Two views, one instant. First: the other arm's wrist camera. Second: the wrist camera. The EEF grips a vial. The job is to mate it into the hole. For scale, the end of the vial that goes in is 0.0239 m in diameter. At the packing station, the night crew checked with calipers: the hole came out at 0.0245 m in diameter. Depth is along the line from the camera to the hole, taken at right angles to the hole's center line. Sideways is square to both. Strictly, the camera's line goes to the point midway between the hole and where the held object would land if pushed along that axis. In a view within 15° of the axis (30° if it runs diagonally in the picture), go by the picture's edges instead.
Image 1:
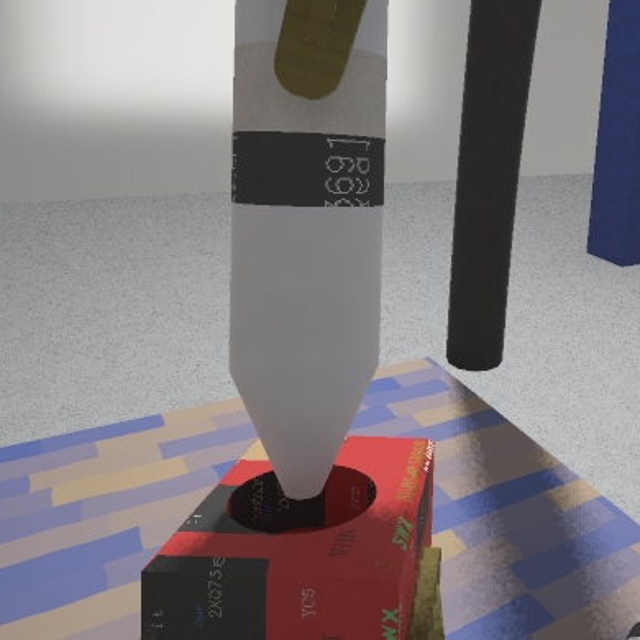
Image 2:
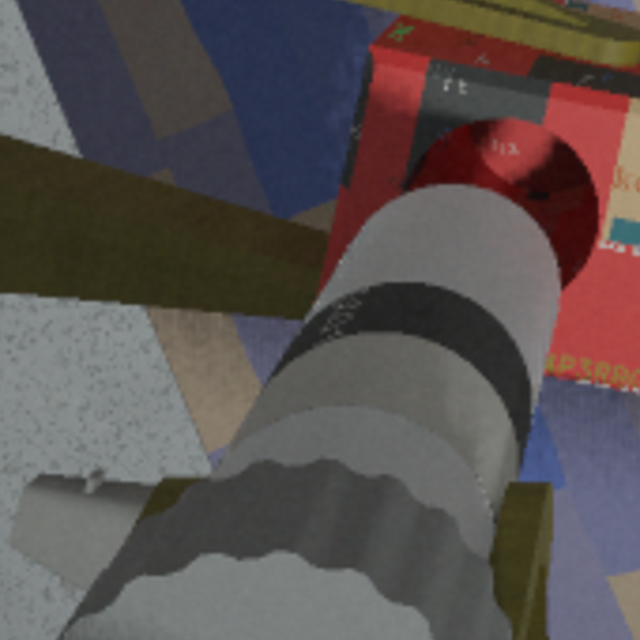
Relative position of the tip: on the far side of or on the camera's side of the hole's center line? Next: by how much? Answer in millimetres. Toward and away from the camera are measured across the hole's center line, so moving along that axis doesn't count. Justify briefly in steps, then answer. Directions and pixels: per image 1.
Image 1: tip at x=303, y=491, hole at x=304, y=495
Image 2: tip at x=479, y=221, hole at x=500, y=215
Let g be the gap along the axis, d the offset away from image 1's camera, and s the offset to the right in image 1
s ≈ -0.1 mm
In image 1 it looks 0.7 mm out along the axis: 0.9 g + 0.44 d = 0.7
In image 2 it looks -2.0 mm across the axis (right is positive): 0.87 d + 0.49 s = -2.0
Solving: g = 1.9 mm, d = -2.2 mm
Answer: camera's side, 2.2 mm

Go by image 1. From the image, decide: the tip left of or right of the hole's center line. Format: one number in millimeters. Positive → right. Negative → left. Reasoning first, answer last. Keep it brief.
Tip at x=303, y=491, hole at x=304, y=495
Gap along the axis ≈ 1.8 mm
Pushed straight in, it lands at x=303, y=501
Its miss has a component of 0.8 px left
Scale that way ≈ 6.19 px/mm
Offset = 0.8 / 6.19 = 0.1 mm
Answer: -0.1

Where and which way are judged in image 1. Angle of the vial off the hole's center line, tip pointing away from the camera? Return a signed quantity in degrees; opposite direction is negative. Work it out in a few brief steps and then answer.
If it were straight, the vial would be seen about 64° from end-on
It's seen about 66° from end-on
Its tail end leans 66 - 64 = 2° away from the camera, so its tip points towards the camera
Answer: -2
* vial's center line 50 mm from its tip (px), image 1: x=309, y=193
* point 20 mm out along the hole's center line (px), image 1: x=306, y=381
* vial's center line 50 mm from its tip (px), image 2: x=398, y=416
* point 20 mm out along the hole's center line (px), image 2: x=469, y=279
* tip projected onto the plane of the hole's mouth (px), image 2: x=482, y=215
